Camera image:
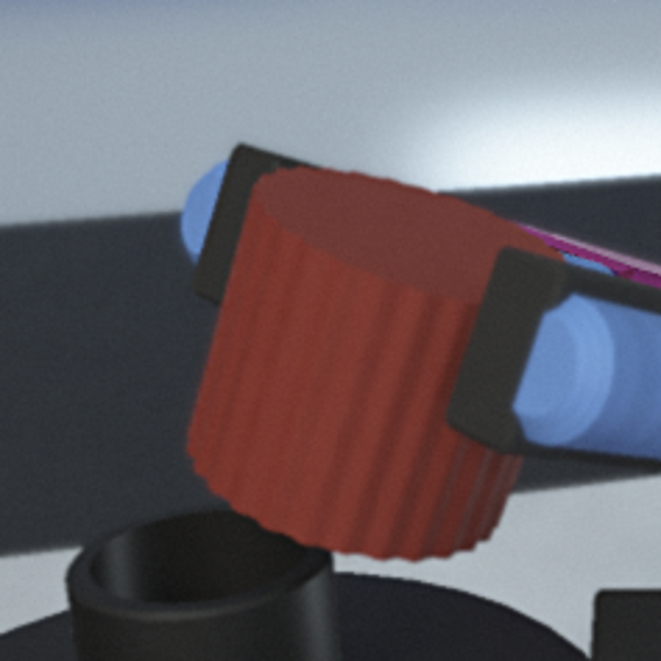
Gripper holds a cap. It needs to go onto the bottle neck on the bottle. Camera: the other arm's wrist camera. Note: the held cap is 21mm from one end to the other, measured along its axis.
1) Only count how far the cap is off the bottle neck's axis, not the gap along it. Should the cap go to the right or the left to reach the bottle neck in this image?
The left
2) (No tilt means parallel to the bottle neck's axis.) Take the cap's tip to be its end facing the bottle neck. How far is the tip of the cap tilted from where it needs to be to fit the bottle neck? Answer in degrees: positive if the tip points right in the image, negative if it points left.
-18°
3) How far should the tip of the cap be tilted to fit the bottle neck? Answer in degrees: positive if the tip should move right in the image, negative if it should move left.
+18°
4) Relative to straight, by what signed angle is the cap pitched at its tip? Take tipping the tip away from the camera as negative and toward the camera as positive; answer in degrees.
-8°
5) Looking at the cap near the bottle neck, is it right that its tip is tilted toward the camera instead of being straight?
No
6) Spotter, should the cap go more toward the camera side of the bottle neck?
Yes
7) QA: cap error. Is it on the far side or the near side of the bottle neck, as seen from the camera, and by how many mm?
Far side, 2.7 mm
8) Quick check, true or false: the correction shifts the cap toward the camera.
True
